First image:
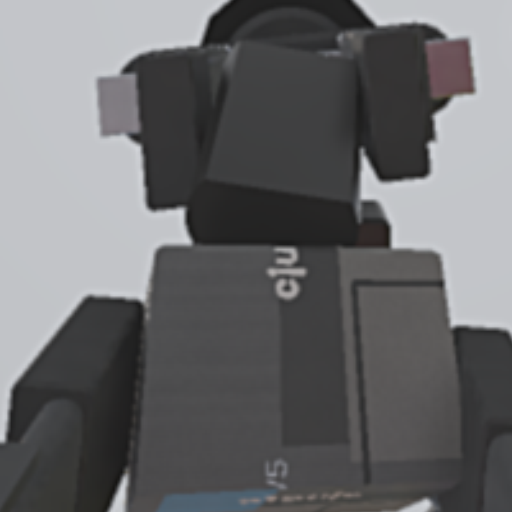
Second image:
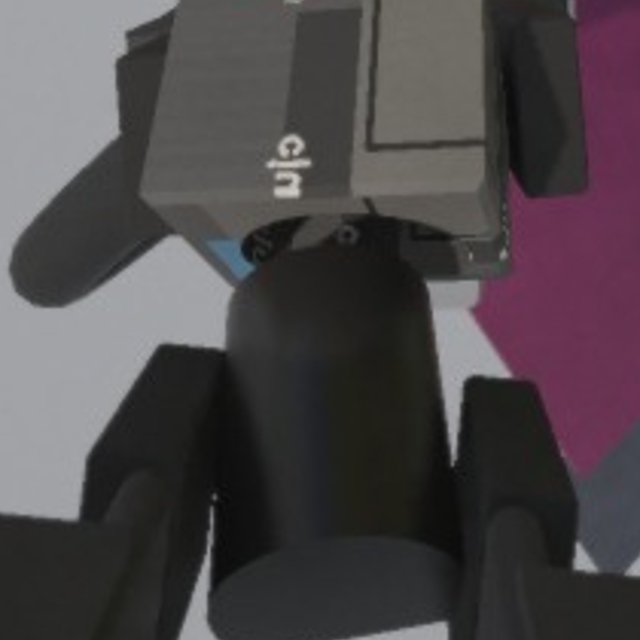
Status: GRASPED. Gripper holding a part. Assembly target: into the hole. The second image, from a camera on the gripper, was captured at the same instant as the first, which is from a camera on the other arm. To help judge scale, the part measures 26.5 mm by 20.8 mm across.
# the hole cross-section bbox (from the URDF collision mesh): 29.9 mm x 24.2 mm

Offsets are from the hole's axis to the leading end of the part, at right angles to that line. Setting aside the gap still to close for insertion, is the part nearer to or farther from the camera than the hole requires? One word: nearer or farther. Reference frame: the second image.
farther

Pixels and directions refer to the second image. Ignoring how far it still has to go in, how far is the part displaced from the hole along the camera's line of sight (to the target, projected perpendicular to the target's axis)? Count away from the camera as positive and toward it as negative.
+5.7 mm

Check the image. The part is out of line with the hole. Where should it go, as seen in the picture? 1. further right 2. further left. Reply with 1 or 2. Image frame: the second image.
1

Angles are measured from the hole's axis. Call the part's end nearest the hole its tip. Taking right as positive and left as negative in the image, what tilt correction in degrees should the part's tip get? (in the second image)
6°

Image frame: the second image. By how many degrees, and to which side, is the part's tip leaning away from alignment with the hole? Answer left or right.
6 degrees, left

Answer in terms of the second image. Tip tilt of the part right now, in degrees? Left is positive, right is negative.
+6°

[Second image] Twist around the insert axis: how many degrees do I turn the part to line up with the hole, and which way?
3°, counterclockwise

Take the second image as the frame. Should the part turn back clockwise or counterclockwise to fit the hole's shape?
counterclockwise

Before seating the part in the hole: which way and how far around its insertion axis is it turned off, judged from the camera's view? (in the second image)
clockwise 3°

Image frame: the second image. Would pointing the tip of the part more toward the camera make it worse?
No

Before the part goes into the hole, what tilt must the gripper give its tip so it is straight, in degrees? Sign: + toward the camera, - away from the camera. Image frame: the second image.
+21°

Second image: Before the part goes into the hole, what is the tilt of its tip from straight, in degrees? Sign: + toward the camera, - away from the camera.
-21°
